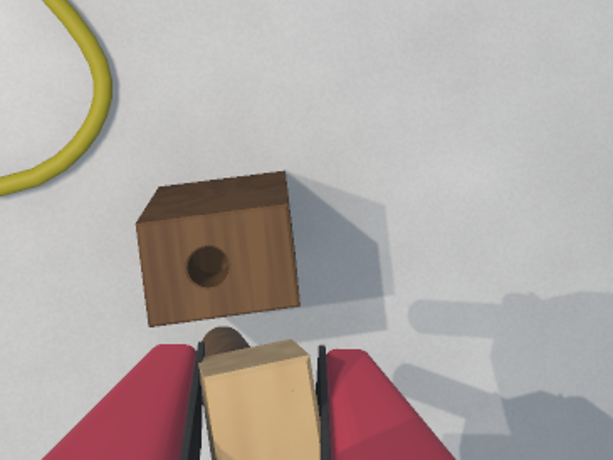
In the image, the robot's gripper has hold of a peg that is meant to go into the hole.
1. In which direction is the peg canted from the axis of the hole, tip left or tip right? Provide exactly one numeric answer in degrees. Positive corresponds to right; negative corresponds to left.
-7
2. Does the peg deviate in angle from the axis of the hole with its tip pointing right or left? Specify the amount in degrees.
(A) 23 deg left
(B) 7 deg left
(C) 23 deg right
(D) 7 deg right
B
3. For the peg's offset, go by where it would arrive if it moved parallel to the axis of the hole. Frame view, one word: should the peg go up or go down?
up
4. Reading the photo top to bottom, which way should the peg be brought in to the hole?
Toward the top
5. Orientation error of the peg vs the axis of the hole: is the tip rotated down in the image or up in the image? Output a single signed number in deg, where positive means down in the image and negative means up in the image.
10
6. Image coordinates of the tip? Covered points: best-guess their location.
[222, 348]
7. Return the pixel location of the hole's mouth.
[208, 267]
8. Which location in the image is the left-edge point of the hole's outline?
[187, 268]
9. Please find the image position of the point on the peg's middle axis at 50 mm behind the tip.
[263, 416]
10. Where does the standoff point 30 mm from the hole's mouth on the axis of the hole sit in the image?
[196, 316]
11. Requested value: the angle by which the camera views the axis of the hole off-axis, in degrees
14 deg
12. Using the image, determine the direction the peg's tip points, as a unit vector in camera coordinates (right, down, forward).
[-0.22, 0.13, 0.97]
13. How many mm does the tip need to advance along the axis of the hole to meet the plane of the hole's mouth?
Hard to tell when looking along the axis: roughly 15 to 36 mm. A side view would settle it.
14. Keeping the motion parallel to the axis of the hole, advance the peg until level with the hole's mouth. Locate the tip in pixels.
[230, 292]
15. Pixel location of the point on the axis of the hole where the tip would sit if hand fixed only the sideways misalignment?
[195, 318]
